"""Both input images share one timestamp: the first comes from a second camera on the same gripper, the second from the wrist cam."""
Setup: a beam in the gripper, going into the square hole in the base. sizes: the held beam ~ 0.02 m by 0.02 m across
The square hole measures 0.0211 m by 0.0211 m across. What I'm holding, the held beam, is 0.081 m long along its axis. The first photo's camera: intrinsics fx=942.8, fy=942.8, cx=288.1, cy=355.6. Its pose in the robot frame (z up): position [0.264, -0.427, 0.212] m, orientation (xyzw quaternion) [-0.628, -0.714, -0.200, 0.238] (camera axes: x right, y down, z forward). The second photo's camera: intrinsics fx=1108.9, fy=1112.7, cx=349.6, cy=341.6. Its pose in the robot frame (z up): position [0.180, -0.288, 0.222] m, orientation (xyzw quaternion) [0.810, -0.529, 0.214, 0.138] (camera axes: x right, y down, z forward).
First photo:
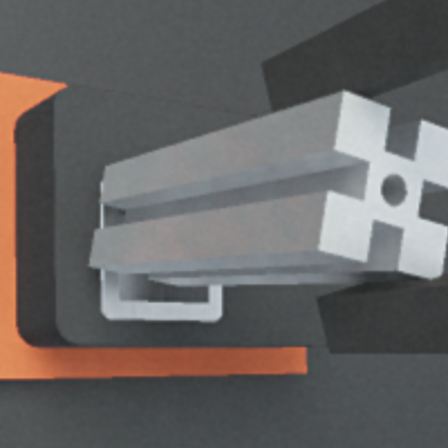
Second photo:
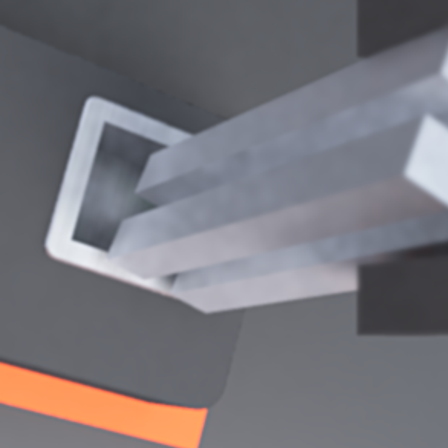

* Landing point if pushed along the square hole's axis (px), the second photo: (173, 236)
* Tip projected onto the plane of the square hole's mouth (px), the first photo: (137, 229)
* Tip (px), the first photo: (143, 227)
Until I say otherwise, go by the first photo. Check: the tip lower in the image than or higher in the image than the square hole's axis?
Higher
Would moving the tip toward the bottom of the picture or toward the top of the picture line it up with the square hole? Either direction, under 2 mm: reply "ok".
Down
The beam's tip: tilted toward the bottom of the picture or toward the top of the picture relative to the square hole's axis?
Up
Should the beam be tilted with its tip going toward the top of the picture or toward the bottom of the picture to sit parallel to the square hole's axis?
Down
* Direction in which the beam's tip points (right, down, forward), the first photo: [-0.53, -0.06, 0.85]
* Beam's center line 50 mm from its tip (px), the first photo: (271, 208)
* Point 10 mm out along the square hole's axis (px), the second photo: (166, 194)
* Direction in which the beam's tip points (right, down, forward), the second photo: [-0.57, 0.05, 0.82]
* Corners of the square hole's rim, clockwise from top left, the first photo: (118, 196), (208, 205), (209, 303), (119, 300)
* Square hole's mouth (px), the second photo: (146, 201)
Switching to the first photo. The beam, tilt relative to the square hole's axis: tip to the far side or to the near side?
Far side
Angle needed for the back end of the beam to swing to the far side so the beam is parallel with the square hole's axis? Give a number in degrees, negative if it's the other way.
5
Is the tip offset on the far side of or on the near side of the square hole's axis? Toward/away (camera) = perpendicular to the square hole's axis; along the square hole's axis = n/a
Near side
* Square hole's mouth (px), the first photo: (165, 251)
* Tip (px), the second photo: (178, 234)
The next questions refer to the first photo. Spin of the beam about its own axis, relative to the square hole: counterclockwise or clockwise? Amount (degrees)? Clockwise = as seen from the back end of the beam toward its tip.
Clockwise, 9°
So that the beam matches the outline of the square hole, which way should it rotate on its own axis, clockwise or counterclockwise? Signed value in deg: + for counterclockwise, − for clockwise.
9
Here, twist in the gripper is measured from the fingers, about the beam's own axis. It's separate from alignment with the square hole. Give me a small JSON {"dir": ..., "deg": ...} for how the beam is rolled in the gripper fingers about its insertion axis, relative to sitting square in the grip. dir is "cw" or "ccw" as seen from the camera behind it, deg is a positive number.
{"dir": "cw", "deg": 25}
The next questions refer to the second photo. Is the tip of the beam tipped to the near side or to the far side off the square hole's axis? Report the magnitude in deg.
Near side, 6°
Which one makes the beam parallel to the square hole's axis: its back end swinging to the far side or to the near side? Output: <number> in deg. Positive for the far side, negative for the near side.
-6
